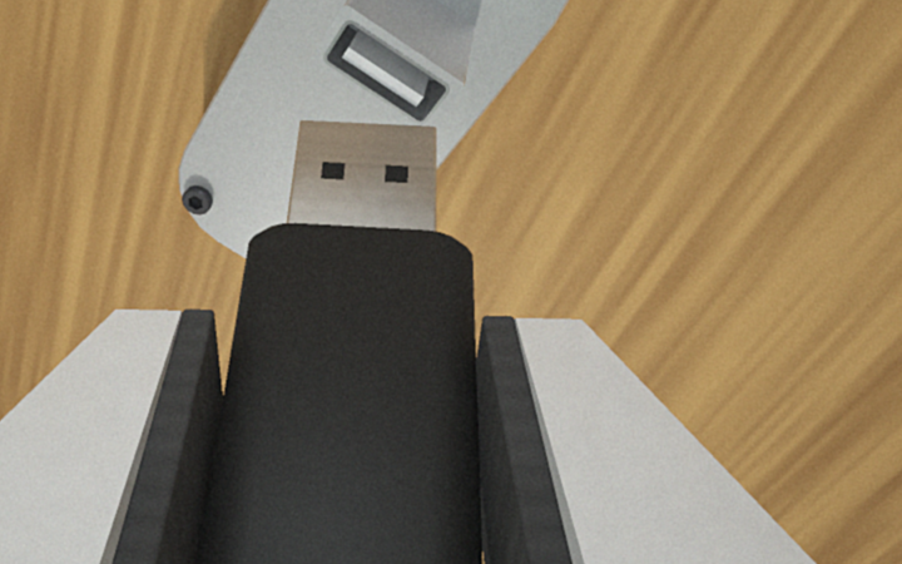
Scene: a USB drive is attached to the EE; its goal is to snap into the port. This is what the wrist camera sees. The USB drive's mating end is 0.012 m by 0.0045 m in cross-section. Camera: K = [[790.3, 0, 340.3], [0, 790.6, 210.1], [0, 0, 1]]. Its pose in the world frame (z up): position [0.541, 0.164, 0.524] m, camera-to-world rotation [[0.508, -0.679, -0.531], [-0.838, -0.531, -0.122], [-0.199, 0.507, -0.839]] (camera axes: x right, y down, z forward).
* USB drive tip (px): (367, 138)
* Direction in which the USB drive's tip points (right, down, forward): [0.07, -0.81, 0.58]
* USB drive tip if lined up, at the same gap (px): (360, 135)
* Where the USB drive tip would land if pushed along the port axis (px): (392, 75)

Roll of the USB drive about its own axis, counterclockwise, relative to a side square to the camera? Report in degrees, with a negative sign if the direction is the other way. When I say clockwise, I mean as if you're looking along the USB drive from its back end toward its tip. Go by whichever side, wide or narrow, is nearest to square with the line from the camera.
+1.3

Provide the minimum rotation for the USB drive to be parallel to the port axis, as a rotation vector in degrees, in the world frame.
[-18, 17, 0]

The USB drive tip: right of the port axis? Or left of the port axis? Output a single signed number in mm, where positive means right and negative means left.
+0.7

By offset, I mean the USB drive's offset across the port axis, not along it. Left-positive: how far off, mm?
-0.7 mm

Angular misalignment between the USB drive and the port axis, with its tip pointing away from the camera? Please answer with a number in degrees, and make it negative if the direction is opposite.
-20.3

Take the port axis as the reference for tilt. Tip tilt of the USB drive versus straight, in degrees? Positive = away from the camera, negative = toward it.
-20.3°

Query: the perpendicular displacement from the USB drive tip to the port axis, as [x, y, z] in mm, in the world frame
[-0.2, 0.7, 0.0]

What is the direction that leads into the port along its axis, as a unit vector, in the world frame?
[0.00, 0.00, -1.00]

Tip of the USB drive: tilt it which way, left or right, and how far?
13.7° to the right

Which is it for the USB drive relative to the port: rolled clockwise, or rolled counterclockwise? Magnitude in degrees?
Counterclockwise, 28.4°

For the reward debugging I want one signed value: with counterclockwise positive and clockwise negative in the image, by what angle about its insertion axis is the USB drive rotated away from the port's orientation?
28.4°
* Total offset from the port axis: 0.7 mm
